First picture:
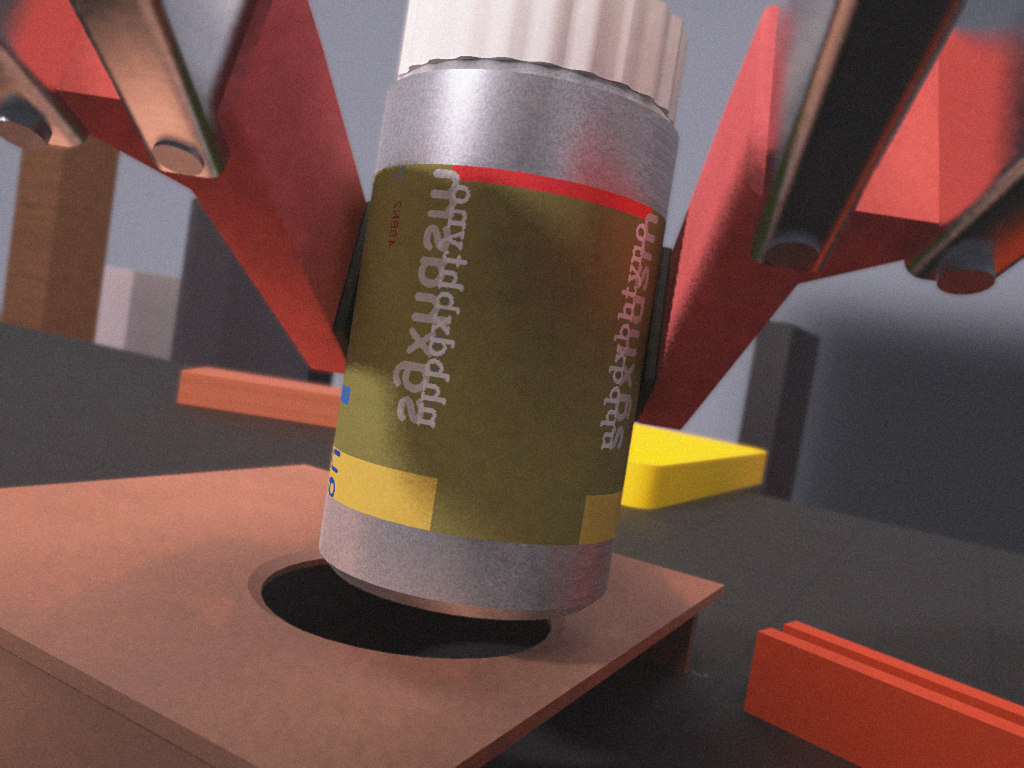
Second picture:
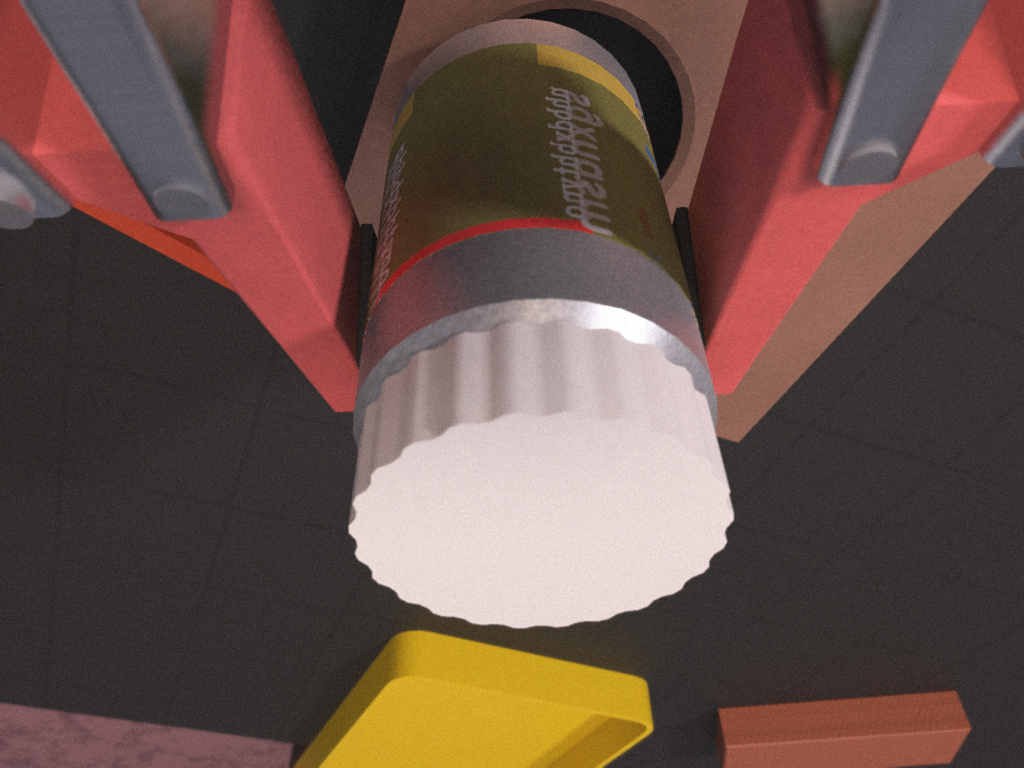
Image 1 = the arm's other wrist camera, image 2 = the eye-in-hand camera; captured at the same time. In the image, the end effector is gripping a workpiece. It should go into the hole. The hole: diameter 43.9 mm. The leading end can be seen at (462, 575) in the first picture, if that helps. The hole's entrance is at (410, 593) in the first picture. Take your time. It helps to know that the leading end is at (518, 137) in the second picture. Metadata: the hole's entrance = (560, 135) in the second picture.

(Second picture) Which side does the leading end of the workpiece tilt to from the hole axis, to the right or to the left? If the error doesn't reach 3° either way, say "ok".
ok
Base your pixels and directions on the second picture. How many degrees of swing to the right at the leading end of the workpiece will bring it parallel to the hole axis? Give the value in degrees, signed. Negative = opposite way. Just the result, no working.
0
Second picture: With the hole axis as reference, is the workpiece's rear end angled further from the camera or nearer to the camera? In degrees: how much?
further, 1°
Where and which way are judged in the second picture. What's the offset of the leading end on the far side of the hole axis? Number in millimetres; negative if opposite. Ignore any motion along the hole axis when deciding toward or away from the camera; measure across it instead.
-3.4
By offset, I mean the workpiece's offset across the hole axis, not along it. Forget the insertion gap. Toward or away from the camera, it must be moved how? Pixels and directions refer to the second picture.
Away from the camera
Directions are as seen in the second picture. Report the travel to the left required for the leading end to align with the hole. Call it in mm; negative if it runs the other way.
-7.4
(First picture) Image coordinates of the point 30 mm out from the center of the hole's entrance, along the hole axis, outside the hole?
(440, 400)
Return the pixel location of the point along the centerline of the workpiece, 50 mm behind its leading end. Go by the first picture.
(514, 239)
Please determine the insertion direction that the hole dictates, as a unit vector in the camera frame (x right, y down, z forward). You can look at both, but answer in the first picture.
[-0.16, 0.99, 0.06]
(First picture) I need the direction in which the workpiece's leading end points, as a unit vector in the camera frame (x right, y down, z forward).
[-0.16, 0.99, 0.03]
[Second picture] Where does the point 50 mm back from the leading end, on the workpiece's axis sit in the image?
(529, 336)
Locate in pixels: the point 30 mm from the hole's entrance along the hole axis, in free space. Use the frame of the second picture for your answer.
(572, 233)
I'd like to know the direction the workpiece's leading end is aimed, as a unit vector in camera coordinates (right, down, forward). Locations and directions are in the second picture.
[-0.03, -0.73, 0.69]
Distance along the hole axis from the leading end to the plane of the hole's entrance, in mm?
5.1 mm
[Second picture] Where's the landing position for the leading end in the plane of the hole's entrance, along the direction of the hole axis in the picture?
(517, 122)
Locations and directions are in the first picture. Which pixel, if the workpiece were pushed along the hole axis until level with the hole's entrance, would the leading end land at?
(456, 608)
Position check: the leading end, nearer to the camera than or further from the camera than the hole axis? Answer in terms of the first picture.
nearer
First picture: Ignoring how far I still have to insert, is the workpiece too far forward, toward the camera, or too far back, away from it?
It's too far forward.
